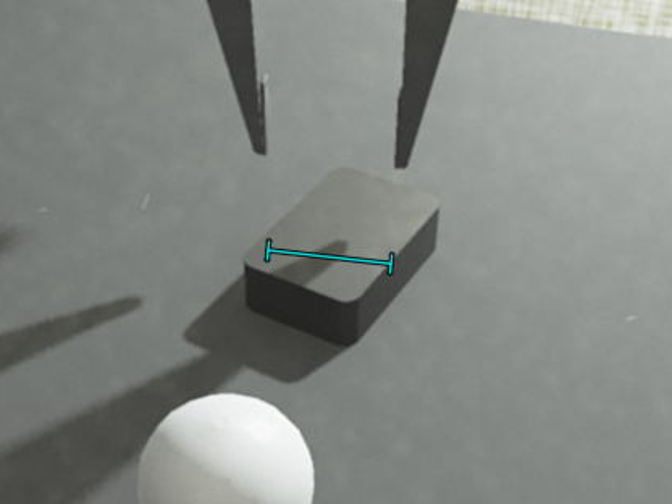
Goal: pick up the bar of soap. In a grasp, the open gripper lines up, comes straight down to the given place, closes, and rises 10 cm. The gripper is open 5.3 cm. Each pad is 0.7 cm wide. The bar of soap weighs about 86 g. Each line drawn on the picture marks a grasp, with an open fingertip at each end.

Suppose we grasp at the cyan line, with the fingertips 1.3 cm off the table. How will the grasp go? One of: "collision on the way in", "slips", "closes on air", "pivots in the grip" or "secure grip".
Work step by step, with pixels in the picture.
Open fingertips: [268, 250] and [391, 263]
Way in: a finger hits the bar of soap at [393, 238].
Answer: collision on the way in
